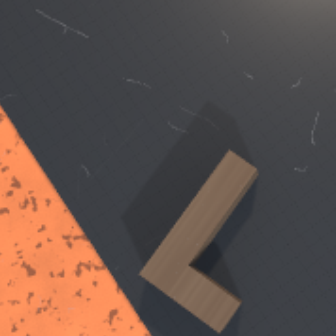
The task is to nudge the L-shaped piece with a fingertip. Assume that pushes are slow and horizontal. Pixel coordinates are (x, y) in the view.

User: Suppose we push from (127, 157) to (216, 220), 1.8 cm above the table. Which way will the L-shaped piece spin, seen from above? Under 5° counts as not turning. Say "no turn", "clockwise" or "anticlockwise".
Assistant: clockwise
